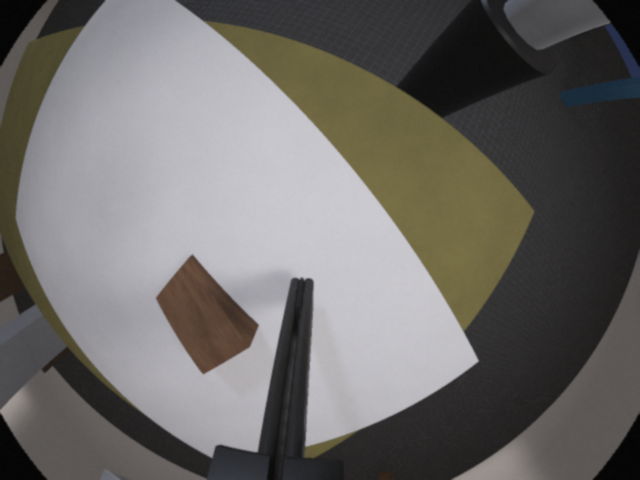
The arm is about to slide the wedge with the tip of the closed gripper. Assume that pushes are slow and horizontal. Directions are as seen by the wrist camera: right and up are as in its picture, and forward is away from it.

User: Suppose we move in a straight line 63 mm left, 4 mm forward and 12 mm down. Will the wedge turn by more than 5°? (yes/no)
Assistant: yes

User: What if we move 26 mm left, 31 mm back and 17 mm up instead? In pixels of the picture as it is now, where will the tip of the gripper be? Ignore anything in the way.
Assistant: [240, 269]

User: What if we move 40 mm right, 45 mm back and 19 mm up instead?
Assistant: [397, 270]
